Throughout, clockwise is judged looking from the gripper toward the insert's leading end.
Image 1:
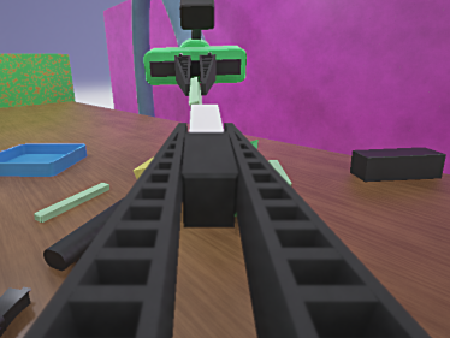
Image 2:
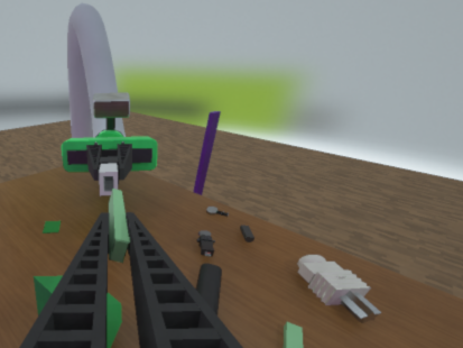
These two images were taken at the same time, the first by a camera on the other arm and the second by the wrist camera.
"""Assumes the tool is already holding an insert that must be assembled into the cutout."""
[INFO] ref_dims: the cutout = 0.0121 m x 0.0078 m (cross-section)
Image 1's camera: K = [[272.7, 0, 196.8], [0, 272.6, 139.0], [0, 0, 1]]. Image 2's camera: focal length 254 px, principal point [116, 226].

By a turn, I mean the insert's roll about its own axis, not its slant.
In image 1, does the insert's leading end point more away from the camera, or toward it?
toward

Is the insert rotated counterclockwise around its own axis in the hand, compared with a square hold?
no
